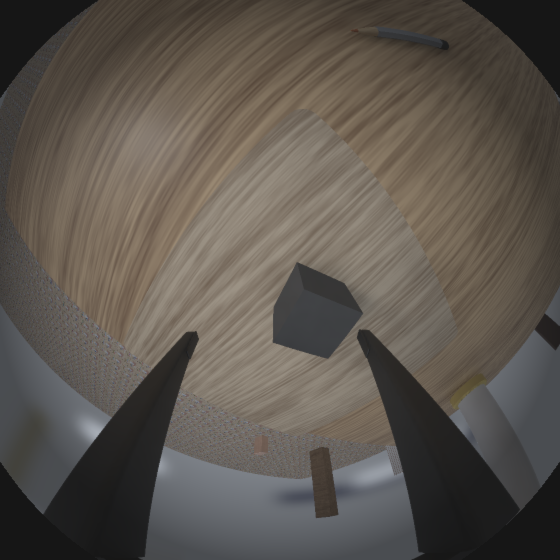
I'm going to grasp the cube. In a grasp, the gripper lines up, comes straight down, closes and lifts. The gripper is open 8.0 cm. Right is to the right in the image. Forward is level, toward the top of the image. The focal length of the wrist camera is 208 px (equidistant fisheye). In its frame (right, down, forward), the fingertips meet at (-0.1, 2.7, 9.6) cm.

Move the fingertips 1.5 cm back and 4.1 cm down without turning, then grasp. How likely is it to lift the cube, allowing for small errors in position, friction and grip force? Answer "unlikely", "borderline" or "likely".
unlikely

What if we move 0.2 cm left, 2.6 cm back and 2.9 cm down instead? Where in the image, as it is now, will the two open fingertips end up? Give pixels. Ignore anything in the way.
(216, 337) and (334, 336)

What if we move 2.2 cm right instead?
(240, 336) and (394, 329)
